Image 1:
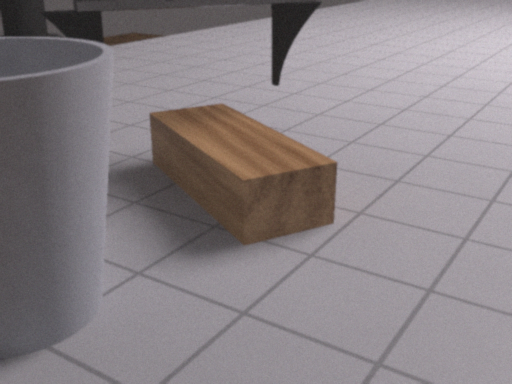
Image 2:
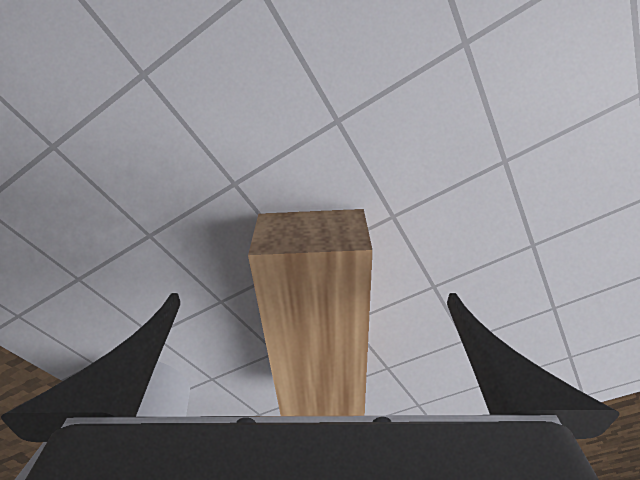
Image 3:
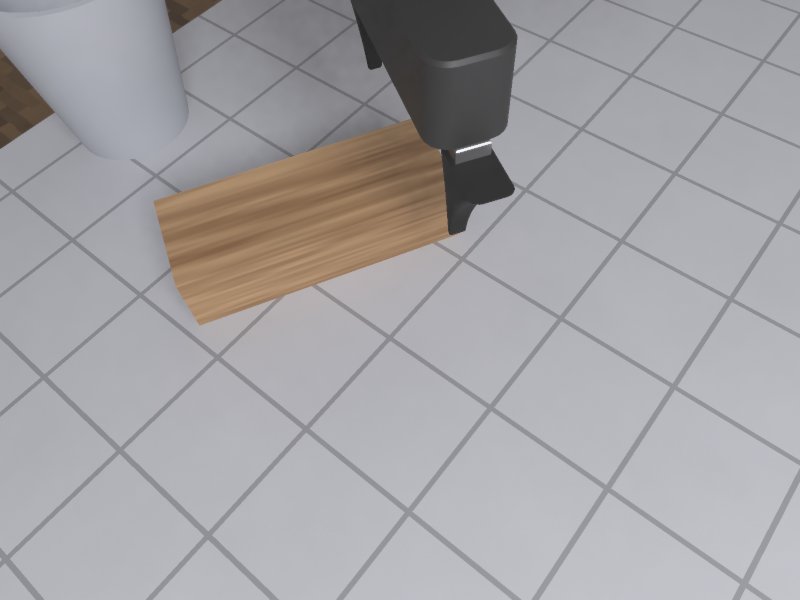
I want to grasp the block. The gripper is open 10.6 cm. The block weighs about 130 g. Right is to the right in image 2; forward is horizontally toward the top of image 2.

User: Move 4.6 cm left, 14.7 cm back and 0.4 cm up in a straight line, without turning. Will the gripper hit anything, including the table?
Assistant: Yes
